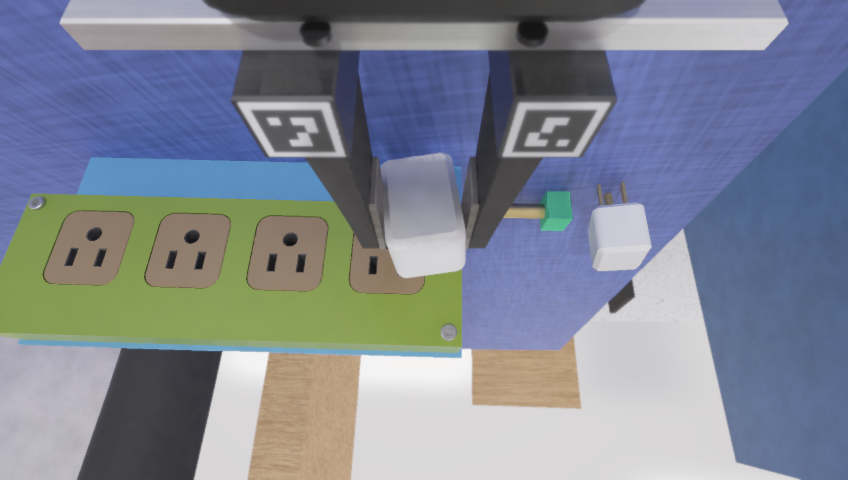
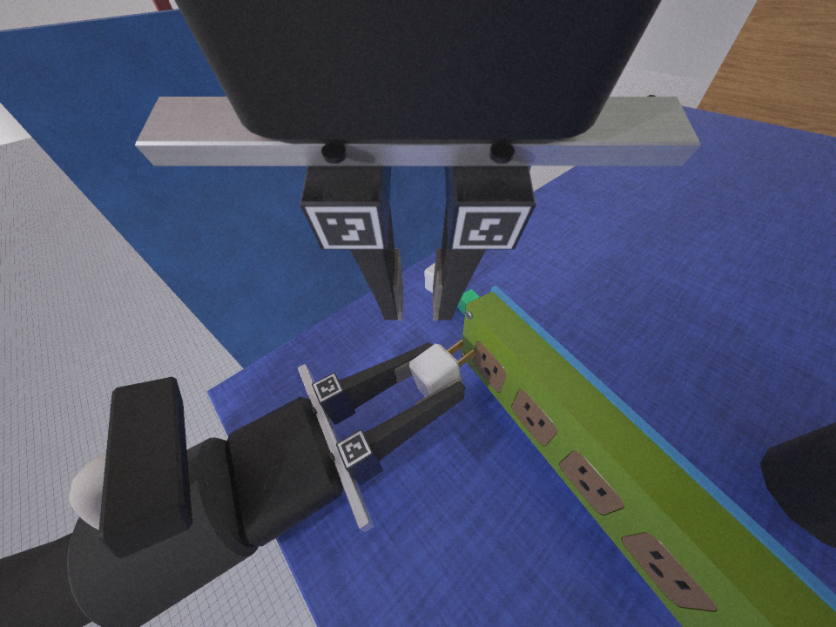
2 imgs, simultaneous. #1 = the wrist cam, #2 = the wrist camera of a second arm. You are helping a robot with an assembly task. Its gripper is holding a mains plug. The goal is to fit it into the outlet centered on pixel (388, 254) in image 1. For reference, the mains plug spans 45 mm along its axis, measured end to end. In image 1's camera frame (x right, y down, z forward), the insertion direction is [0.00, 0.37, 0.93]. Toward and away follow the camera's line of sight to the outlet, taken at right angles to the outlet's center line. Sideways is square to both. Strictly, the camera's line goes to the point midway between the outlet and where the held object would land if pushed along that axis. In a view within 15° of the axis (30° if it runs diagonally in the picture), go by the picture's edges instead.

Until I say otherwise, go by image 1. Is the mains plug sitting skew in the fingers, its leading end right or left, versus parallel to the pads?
Right
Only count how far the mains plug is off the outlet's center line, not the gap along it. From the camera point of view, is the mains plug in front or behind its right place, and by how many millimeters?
In front, 2.9 mm
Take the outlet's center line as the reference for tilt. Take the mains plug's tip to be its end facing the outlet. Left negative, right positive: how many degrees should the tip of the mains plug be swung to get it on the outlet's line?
-4°
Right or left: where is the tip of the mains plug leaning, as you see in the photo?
right
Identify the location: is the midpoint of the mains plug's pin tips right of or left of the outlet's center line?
Right
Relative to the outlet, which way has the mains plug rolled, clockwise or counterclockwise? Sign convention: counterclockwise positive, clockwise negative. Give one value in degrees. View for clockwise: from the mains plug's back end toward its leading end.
8
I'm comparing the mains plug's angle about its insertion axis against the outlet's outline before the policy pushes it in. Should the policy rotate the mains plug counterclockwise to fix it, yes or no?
No.
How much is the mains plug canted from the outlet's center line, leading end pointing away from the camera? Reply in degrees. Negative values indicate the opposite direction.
-7
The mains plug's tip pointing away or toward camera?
toward
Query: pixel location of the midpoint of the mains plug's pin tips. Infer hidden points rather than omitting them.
(430, 253)
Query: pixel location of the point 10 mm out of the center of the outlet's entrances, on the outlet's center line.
(386, 246)
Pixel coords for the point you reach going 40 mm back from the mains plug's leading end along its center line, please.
(421, 202)
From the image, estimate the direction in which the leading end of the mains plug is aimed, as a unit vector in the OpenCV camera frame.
[0.09, 0.46, 0.88]
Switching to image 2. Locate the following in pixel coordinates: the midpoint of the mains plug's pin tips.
(469, 351)
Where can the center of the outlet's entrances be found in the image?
(488, 367)
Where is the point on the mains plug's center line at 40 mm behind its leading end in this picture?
(427, 382)
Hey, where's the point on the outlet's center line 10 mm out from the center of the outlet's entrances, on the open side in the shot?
(477, 373)
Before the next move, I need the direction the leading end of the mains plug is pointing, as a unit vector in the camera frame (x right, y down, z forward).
[0.80, -0.53, 0.27]
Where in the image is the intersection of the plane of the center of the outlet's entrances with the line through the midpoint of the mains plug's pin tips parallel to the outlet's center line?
(473, 349)
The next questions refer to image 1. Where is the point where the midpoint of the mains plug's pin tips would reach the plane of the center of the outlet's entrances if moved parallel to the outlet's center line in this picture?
(430, 256)
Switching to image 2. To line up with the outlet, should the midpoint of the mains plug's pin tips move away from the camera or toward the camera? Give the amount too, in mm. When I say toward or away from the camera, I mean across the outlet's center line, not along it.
Toward, 7.0 mm
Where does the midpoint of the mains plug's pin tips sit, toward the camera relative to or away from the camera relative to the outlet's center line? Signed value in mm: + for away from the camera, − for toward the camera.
7.0
